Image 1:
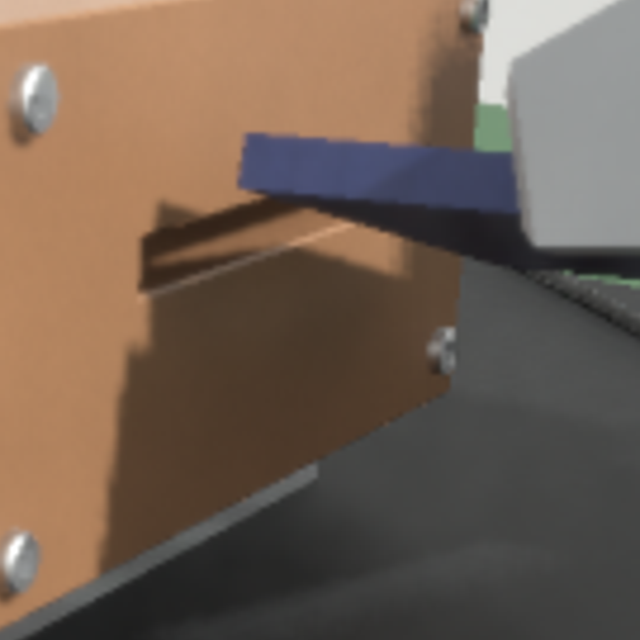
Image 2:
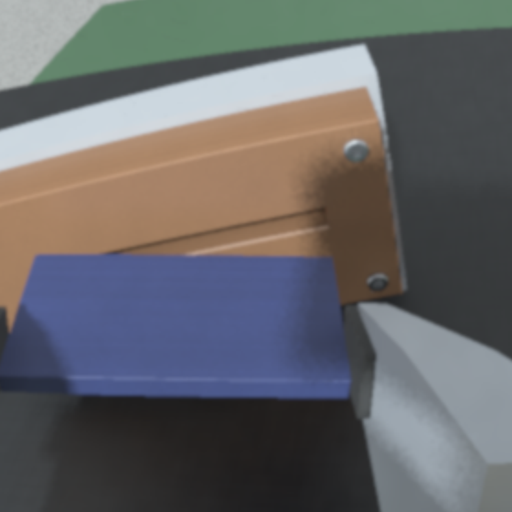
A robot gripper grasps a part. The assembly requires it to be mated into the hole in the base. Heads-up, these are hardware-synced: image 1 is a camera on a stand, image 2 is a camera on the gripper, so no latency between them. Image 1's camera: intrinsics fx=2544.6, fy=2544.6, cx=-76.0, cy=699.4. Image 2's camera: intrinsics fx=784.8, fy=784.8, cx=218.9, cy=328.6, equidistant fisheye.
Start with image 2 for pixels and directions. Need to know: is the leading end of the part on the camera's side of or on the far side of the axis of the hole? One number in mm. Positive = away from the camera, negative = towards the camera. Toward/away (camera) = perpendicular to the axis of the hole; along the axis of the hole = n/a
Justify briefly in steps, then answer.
Image 2: leading end at (182, 262), hole at (185, 246)
Image 1: leading end at (383, 206), hole at (298, 215)
Let g be the gap along the axis, d the offset away from image 2's camera, and s the offset to the right in image 2
s ≈ -0.4 mm
In image 2 it looks 3.5 mm out along the axis: 0.6 g + 0.8 d = 3.5
In image 1 it looks 7.3 mm out along the axis: 0.92 g - 0.05 d + 0.38 s = 7.3
Solving: g = 8.0 mm, d = -1.6 mm
Final answer: -1.6
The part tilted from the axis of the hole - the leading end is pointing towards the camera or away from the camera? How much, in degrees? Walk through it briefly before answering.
If it were straight, the part would be seen about 38° from end-on
It's seen about 37° from end-on
Its back end leans 38 - 37 = 1° towards the camera, so its leading end points away from the camera
Final answer: 1° away
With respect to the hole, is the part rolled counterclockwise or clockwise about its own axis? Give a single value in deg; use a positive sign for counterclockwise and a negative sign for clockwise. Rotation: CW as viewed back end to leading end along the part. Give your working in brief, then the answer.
Across its leading end, its midline runs from (36, 262) to (331, 264)
Matched to the hole, that would run from (46, 290) to (329, 234)
So it's rolled about 14° clockwise
Final answer: -14
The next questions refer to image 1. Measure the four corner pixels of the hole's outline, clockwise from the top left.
(143, 238), (426, 149), (422, 197), (140, 296)
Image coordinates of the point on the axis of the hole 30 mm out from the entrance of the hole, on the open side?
(626, 254)
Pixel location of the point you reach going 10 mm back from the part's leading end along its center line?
(491, 216)
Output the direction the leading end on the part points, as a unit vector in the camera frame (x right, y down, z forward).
[-0.84, -0.18, 0.50]
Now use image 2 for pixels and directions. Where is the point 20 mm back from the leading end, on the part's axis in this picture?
(176, 326)
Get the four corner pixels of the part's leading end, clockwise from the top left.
(35, 254), (332, 256), (330, 273), (38, 270)
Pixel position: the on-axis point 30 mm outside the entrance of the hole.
(180, 342)
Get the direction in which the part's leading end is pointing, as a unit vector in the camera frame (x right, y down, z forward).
[0.02, -0.66, 0.75]
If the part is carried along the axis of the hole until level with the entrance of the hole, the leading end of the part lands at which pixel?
(183, 240)
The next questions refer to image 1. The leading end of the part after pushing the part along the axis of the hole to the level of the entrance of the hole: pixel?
(300, 197)
